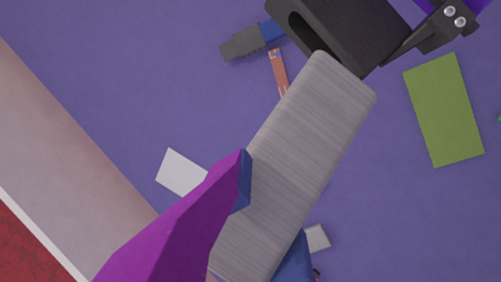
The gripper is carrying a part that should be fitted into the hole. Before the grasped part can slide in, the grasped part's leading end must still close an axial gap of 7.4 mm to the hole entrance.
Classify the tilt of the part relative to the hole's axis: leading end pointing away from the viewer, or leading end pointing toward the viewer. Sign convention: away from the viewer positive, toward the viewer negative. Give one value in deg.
0

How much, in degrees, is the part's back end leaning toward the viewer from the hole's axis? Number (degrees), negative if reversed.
0

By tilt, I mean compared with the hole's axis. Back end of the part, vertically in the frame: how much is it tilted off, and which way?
12°, down

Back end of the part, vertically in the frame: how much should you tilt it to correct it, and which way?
12°, up

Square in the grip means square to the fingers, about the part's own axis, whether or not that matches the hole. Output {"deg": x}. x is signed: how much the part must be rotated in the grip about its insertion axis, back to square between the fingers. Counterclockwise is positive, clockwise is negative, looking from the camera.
{"deg": -22}

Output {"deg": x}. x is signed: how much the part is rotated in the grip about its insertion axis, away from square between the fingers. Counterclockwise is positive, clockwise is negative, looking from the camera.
{"deg": 22}

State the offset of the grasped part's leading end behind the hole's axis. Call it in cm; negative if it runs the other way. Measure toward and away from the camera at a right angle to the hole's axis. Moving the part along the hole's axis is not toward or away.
-1.21

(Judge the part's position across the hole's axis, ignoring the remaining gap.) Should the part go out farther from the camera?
Yes

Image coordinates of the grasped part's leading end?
(345, 76)

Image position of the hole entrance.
(314, 43)

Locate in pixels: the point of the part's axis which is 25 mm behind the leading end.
(322, 111)

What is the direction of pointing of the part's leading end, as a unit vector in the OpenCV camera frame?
[0.54, -0.80, 0.27]
